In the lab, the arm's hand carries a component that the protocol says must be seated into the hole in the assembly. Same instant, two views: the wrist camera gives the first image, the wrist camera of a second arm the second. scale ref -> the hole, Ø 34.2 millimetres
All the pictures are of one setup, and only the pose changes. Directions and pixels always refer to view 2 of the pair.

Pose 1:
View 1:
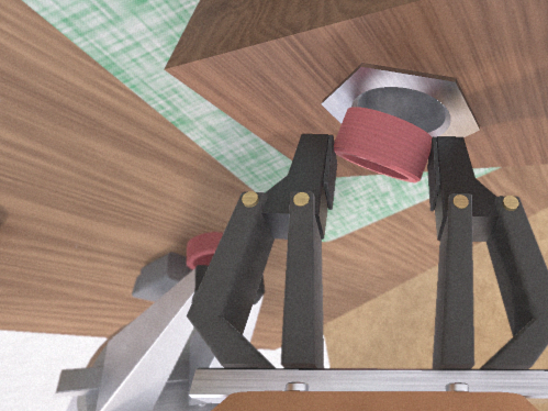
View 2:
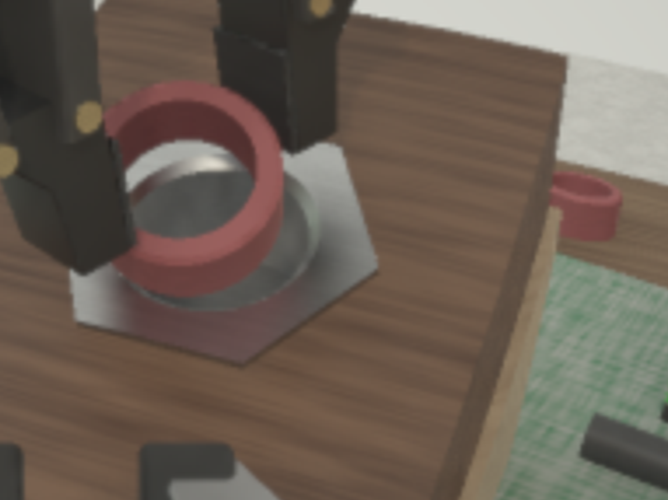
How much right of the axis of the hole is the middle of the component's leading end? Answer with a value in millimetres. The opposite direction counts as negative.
-4.2
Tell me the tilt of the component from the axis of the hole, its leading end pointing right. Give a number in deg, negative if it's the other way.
0
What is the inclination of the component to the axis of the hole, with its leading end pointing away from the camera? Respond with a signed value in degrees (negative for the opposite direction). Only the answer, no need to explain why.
20
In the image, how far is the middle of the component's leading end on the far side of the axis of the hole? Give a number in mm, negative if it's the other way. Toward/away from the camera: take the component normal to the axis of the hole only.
0.4
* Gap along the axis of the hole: 6.4 mm

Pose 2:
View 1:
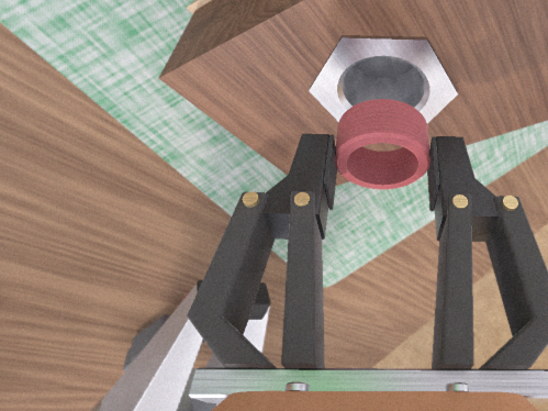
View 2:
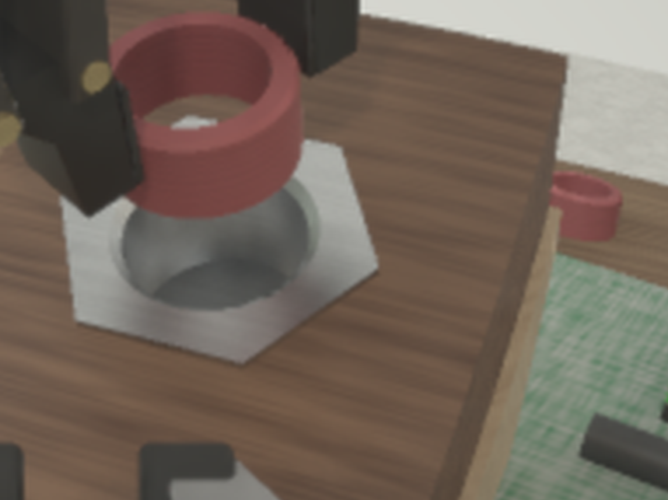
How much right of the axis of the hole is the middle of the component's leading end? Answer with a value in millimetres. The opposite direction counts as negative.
-0.1
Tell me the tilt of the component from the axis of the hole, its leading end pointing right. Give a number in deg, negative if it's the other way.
0
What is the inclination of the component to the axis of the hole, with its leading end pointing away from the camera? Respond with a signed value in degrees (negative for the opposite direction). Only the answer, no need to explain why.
0
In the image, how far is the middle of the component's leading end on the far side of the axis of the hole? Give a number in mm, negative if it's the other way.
0.1
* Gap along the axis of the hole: 20.7 mm

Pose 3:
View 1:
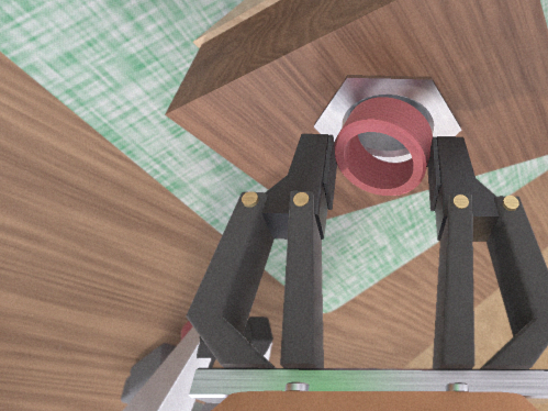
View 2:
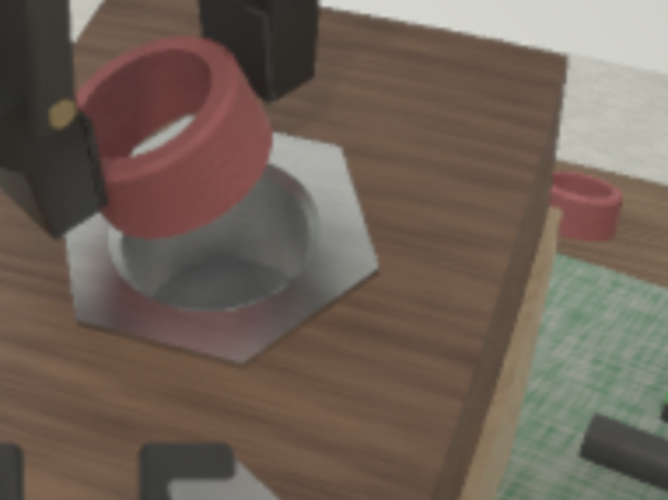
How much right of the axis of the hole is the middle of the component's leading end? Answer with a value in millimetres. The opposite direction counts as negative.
-3.7
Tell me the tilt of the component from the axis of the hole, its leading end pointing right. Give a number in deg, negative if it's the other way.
18
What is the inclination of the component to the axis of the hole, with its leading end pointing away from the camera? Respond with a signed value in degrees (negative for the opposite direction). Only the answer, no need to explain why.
-3
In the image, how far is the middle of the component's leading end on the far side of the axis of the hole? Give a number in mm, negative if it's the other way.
6.4
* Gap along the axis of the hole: 10.8 mm

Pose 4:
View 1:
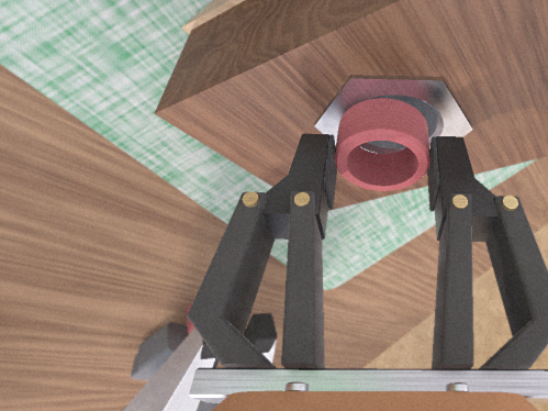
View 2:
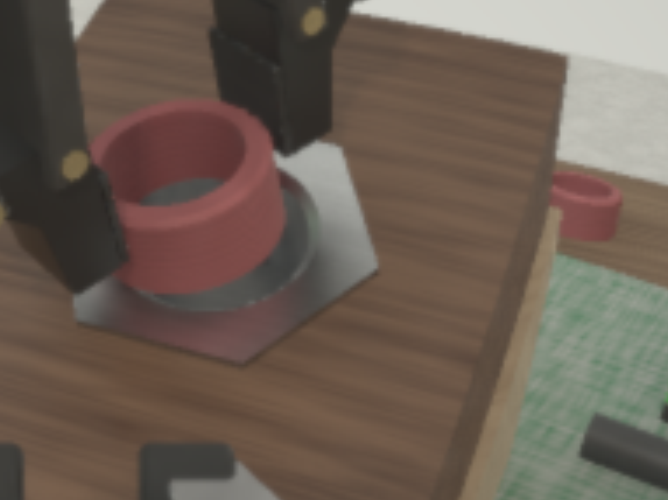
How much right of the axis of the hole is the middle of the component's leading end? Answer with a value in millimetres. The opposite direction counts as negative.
-4.1
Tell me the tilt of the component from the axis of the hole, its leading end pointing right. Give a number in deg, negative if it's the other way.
4
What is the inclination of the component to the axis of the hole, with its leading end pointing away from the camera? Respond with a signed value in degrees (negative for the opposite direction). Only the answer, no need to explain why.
-6
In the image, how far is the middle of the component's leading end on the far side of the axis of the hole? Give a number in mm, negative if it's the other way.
-1.2
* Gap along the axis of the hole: 2.9 mm

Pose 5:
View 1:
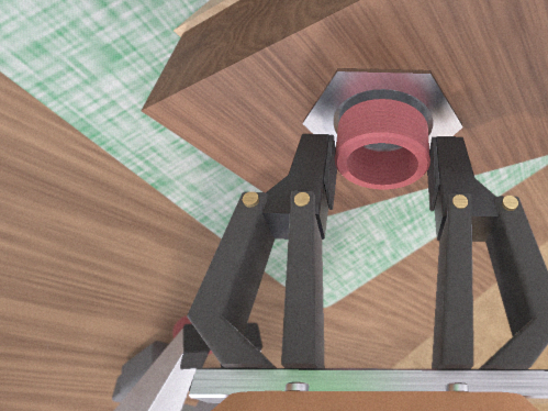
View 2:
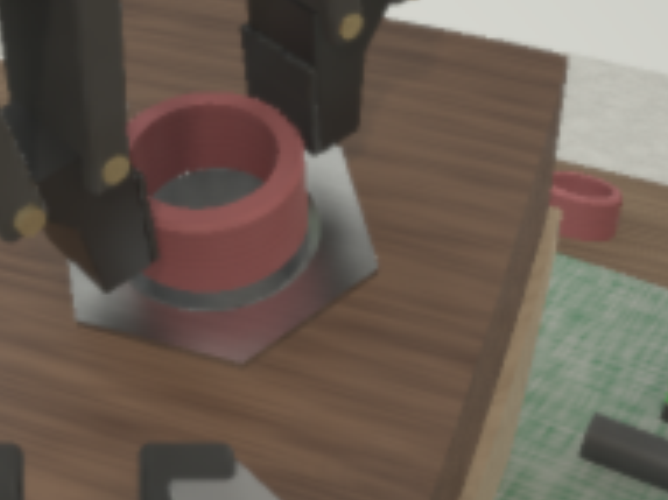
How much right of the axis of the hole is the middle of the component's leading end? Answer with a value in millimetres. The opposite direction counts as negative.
0.0
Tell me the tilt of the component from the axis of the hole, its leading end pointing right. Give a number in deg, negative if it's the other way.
0
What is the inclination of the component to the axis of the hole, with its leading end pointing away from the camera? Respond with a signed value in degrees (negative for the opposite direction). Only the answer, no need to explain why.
0
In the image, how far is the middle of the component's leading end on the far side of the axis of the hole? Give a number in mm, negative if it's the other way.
0.0
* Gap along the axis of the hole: 2.7 mm
